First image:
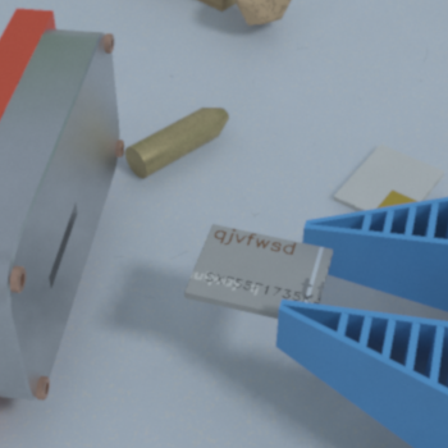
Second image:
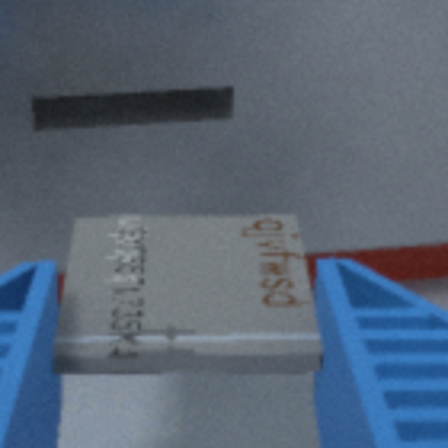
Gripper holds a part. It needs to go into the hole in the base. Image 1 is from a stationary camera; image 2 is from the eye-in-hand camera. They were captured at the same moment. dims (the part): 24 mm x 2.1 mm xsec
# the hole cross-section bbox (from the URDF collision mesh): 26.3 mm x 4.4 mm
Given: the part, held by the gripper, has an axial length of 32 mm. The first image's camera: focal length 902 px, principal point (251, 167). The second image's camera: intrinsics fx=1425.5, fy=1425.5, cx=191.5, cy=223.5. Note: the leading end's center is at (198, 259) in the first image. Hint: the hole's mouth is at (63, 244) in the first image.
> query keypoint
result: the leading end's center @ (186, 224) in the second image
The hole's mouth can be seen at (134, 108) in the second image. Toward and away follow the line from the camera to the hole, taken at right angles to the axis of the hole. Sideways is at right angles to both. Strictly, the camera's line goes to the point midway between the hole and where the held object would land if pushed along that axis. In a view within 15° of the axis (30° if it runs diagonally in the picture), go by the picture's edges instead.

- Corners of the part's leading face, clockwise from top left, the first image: (212, 223), (212, 229), (184, 297), (183, 292)
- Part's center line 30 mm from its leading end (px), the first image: (315, 285)
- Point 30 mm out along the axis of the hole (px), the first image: (182, 254)
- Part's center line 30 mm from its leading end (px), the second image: (187, 353)
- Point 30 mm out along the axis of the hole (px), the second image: (169, 188)
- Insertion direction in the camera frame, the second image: [-0.17, -0.37, 0.91]
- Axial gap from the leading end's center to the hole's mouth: 33.8 mm
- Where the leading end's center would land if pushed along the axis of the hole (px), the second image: (144, 128)
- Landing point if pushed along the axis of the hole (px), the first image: (66, 248)

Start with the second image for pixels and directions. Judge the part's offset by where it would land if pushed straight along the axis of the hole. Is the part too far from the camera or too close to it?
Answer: Too far from the camera, by 3.1 mm.

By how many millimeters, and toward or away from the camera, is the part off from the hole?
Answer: 3.1 mm away from the camera.

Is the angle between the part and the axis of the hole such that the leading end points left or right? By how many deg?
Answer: Right, 9 degrees

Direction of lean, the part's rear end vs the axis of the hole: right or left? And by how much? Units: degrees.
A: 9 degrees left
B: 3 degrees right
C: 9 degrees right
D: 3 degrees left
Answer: A

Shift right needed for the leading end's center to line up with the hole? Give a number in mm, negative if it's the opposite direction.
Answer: -0.2
